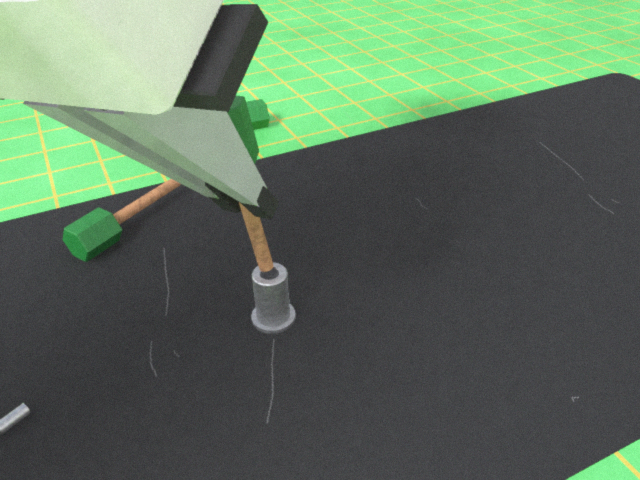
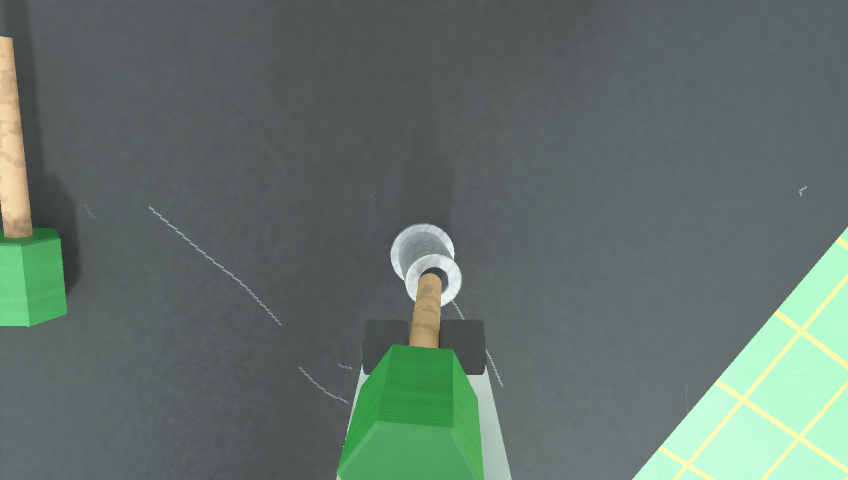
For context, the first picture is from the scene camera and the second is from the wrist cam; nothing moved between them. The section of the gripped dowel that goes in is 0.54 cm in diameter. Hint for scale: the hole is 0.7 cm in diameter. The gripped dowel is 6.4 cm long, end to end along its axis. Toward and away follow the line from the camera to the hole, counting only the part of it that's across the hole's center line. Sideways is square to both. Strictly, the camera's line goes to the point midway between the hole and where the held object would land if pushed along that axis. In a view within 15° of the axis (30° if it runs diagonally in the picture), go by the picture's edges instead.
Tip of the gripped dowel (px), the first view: (266, 267)
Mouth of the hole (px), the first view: (269, 273)
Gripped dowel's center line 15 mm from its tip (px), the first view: (256, 234)
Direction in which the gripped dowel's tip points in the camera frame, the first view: [0.18, 0.81, 0.56]
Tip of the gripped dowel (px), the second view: (429, 284)
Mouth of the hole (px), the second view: (434, 281)
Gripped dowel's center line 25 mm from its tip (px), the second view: (424, 334)
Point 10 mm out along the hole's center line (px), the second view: (440, 297)
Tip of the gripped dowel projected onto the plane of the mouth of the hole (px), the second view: (428, 281)
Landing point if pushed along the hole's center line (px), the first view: (266, 271)

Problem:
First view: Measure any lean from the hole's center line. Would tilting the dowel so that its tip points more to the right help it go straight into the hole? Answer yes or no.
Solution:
no

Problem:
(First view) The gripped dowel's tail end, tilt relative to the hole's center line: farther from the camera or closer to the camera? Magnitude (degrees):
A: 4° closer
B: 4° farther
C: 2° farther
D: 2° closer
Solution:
B

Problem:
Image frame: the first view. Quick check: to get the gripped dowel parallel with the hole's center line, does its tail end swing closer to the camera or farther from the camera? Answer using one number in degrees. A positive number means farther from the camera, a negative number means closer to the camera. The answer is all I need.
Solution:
-4

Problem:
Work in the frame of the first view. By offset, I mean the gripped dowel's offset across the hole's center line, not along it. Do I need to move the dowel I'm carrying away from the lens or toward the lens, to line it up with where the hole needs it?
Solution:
I need to move it toward the lens.

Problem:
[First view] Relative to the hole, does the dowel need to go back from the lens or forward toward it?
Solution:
Forward toward the lens, 0.9 mm.
